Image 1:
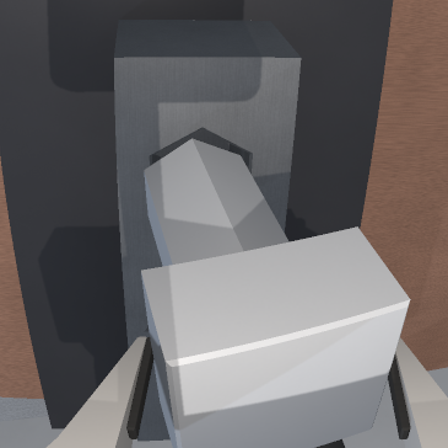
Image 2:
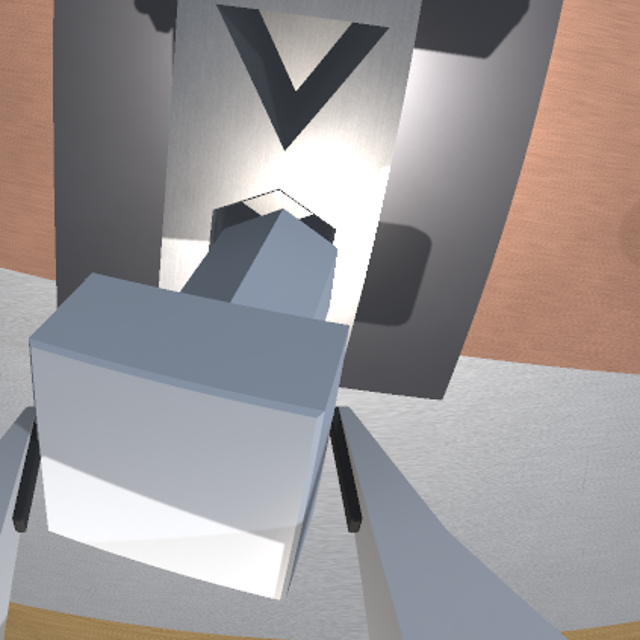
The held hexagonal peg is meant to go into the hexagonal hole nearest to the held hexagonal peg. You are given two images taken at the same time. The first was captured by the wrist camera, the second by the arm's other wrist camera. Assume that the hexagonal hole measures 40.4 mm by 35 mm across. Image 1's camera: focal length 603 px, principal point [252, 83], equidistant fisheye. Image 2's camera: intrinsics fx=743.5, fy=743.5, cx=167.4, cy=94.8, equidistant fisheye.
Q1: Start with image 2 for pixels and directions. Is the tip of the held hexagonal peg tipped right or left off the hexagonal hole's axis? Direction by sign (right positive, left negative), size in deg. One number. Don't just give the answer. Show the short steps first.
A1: Tip at [278, 266]
50 mm back along its center line: [230, 361]
If it were straight, that would be at [256, 382]
The difference has a component of 30.0 px left
At about 4.16 px/mm, that's 30.0 / 4.16 = 7.2 mm
Its tail end leans asin(7.2 / 50) = 8° that way, so its tip points right
=> +8

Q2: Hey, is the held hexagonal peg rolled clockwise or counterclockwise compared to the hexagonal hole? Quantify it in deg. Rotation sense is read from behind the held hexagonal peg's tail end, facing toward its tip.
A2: Counterclockwise, 4°

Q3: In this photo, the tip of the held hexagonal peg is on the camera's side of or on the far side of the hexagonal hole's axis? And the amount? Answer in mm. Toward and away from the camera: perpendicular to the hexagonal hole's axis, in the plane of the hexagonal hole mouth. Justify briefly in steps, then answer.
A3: Image 2: tip at [278, 266], hexagonal hole at [269, 249]
Image 1: tip at [193, 184], hexagonal hole at [200, 181]
Let g be the gap along the axis, d the offset away from image 2's camera, and s the offset to the right in image 2
s ≈ 3.4 mm
In image 2 it looks 4.5 mm out along the axis: 0.56 g + 0.83 d - 0.01 s = 4.5
In image 1 it looks 0.5 mm out along the axis: 0.5 g - 0.85 d - 0.19 s = 0.5
Solving: g = 5.4 mm, d = 1.8 mm
=> Far side, 1.8 mm

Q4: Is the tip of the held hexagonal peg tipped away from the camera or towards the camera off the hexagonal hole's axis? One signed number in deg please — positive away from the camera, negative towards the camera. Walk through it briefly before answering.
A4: Tip at [278, 266]
50 mm back along its center line: [230, 361]
If it were straight, that would be at [256, 382]
The difference has a component of 14.4 px towards the camera
At about 2.95 px/mm, that's 14.4 / 2.95 = 4.9 mm
Its tail end leans asin(4.9 / 50) = 6° that way, so its tip points away from the camera
=> +6

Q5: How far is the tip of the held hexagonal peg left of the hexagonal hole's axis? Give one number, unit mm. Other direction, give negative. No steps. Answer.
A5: -3.4
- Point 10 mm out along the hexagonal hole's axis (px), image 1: [203, 195]
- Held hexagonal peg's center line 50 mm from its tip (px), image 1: [233, 281]
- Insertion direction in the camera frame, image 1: [-0.18, -0.34, 0.92]
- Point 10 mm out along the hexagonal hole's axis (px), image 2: [266, 268]
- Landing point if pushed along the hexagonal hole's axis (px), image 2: [280, 256]
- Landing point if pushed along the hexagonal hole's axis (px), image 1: [191, 176]
